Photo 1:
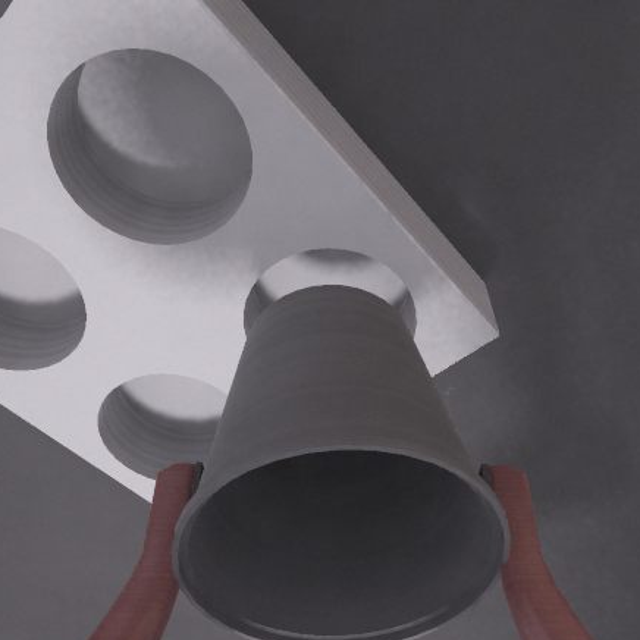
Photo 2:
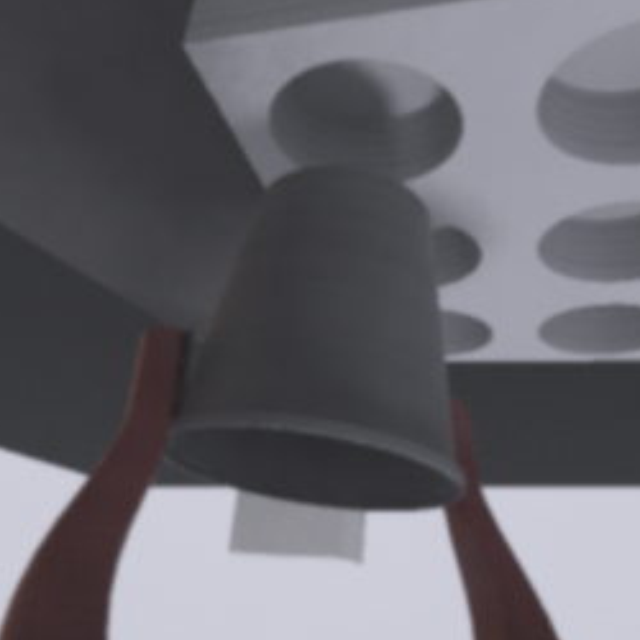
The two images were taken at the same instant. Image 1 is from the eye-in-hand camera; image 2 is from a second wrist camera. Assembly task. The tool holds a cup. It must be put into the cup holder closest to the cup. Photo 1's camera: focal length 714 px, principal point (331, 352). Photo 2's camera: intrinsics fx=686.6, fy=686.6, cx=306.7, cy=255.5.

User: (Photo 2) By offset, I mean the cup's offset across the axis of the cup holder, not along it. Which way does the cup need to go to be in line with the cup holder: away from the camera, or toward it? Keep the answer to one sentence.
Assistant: It needs to go toward the camera.
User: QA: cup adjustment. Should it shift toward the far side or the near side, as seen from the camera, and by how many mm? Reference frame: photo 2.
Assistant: Near side, 5.8 mm
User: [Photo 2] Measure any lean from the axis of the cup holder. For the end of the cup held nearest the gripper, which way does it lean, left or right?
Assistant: left
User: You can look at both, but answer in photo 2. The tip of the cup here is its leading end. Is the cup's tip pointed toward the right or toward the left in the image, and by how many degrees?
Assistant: Toward the right, 3°
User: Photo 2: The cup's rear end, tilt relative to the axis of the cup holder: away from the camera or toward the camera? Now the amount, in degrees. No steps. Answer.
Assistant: toward, 2°
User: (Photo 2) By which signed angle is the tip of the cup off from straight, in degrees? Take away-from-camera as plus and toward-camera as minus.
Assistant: +2°
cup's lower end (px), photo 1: (328, 355)
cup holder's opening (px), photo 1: (329, 324)
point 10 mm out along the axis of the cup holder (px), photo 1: (329, 348)
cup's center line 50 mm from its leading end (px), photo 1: (340, 532)
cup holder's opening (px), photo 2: (364, 130)
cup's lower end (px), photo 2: (344, 219)
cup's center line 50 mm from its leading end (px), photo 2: (312, 439)
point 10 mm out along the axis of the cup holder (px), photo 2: (361, 164)
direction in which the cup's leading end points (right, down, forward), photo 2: [0.15, -0.85, 0.50]
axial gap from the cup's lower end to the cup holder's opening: 21.1 mm
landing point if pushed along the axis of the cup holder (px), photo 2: (350, 144)
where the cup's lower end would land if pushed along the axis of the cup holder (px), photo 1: (330, 303)
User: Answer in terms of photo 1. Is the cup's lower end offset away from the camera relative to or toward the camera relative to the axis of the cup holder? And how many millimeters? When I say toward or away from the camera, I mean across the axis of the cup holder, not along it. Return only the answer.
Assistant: toward, 6.4 mm
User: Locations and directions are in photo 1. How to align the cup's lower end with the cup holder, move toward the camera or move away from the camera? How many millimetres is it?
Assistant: away, 6.4 mm
